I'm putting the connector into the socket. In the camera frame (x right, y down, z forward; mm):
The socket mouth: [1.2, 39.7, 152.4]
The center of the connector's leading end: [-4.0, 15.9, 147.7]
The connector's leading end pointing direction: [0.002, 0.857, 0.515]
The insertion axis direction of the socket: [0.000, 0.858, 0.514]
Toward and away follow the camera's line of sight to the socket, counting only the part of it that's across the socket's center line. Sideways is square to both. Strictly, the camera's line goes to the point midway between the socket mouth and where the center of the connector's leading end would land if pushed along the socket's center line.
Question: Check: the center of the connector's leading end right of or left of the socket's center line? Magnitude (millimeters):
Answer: Left, 5.0 mm
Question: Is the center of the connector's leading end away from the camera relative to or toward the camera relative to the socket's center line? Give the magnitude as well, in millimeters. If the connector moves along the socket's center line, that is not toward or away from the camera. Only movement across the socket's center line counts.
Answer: Away, 8.3 mm
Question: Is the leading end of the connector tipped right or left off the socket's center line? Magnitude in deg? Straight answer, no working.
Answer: 0°
